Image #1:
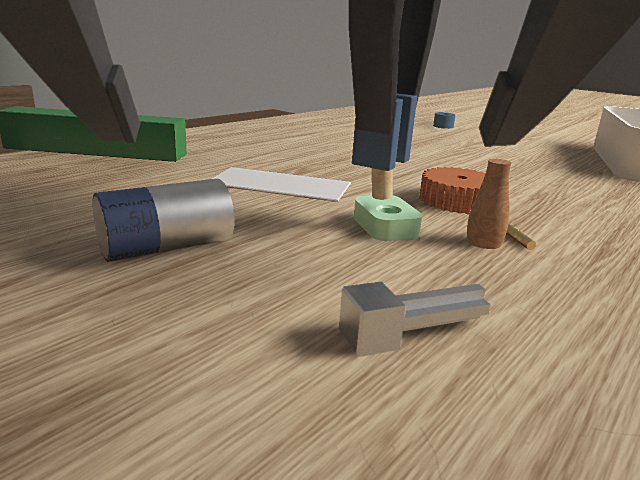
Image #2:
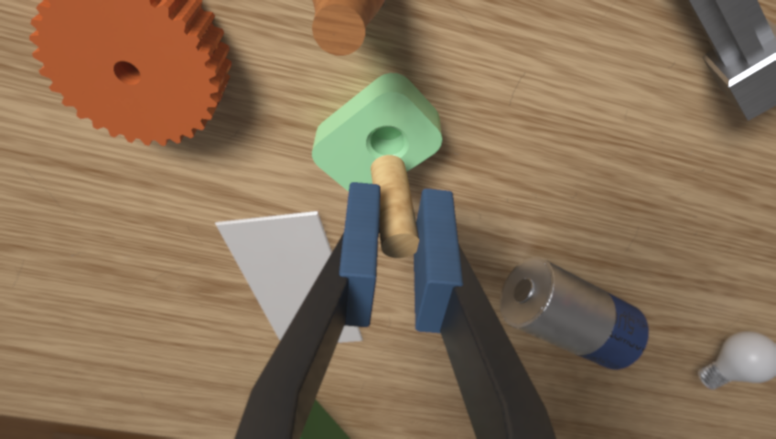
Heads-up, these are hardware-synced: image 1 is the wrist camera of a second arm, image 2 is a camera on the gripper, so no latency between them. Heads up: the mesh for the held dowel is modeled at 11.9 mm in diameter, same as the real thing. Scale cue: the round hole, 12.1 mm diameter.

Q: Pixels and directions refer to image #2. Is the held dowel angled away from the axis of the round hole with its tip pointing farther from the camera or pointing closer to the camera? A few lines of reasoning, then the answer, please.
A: If it were straight, the held dowel would be seen about 38° from end-on
It's seen about 43° from end-on
Its back end leans 43 - 38 = 5° farther from the camera, so its tip points closer to the camera
Final answer: closer
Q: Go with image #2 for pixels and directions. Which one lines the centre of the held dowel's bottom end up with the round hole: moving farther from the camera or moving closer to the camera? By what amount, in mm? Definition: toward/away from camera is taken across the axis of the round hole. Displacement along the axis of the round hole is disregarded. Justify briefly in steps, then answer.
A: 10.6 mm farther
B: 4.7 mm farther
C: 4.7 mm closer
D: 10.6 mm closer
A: Image #2: tip at [387, 168], round hole at [387, 143]
Image #1: tip at [382, 195], round hole at [389, 209]
Let g be the gap along the axis, d the offset away from image #2's camera, and s the offset to the right in image #2
s ≈ 0.5 mm
In image #2 it looks 8.2 mm out along the axis: 0.58 g + 0.82 d = 8.2
In image #1 it looks 7.4 mm out along the axis: 0.95 g + 0.09 d - 0.31 s = 7.4
Solving: g = 7.5 mm, d = 4.7 mm
Final answer: C
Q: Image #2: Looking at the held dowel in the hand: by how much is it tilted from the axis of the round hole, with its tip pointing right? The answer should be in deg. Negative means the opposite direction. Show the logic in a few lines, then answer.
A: Tip at [387, 168]
30 mm back along its center line: [399, 235]
If it were straight, that would be at [385, 230]
The difference has a component of 13.4 px right
At about 3.32 px/mm, that's 13.4 / 3.32 = 4.0 mm
Its back end leans asin(4.0 / 30) = 8° that way, so its tip points left
Final answer: -8
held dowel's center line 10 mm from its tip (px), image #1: [382, 179]
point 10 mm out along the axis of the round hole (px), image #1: [390, 192]
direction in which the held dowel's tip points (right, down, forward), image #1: [0.08, 0.88, 0.47]
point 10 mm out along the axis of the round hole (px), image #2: [386, 161]
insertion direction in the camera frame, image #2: [0.02, -0.69, 0.72]
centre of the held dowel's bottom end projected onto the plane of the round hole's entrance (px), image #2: [388, 154]
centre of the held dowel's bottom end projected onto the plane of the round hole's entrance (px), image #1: [381, 207]
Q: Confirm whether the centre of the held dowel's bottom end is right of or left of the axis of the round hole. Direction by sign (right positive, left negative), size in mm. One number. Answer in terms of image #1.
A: -4.6
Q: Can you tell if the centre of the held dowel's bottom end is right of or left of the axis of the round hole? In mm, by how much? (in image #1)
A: 4.6 mm left
